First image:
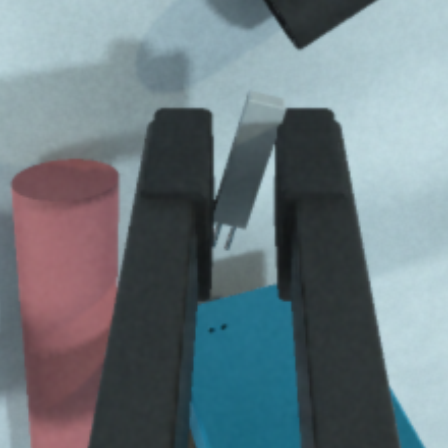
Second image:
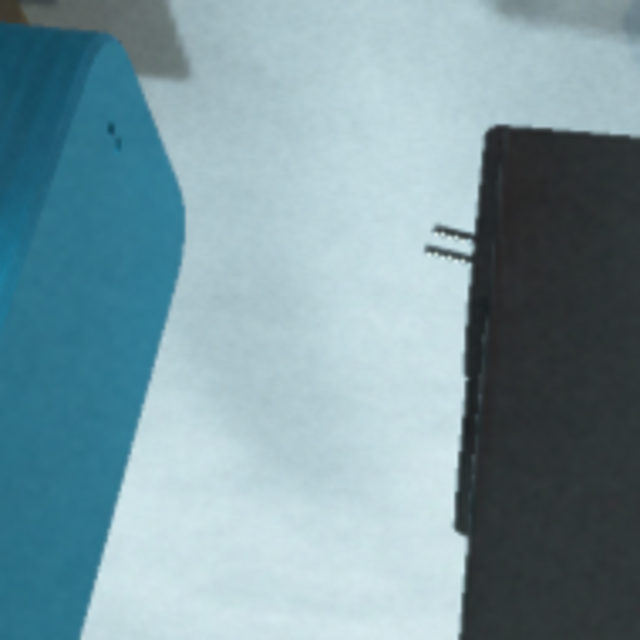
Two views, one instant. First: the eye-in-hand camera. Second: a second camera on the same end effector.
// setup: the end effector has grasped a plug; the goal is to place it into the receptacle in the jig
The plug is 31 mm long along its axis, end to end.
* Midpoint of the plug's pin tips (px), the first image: (219,247)
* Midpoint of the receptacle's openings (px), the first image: (217,328)
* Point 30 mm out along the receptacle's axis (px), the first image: (208,220)
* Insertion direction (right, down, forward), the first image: [0.04, 0.79, 0.61]
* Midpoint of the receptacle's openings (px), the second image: (115,136)
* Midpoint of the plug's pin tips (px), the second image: (428,238)
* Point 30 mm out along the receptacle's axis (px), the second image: (436,166)
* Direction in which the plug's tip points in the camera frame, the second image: [-0.93, -0.24, -0.28]
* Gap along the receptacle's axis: 30.4 mm
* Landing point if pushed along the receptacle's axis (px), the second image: (92,207)
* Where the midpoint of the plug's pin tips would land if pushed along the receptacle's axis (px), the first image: (228,356)

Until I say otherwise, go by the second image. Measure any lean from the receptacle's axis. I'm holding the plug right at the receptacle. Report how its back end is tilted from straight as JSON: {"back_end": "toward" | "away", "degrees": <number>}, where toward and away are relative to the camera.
{"back_end": "away", "degrees": 16}

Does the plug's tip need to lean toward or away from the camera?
It needs to lean away from the camera.

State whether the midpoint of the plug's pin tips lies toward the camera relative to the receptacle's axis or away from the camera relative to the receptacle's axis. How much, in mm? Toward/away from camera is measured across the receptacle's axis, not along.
Toward, 4.4 mm

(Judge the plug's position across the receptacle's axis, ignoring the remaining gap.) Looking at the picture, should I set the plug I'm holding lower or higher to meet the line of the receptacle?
higher

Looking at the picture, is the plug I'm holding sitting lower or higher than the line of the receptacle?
lower

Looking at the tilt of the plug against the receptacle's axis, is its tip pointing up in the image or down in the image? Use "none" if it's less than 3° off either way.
Up

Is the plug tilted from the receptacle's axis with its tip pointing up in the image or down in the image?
Up

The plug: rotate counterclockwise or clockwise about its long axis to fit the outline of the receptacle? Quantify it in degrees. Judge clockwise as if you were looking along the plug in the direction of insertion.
Can't tell exactly from this view: somewhere between 9° clockwise and 22° counterclockwise. I'd look again from closer, or from another side.

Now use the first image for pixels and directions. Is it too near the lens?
Yes
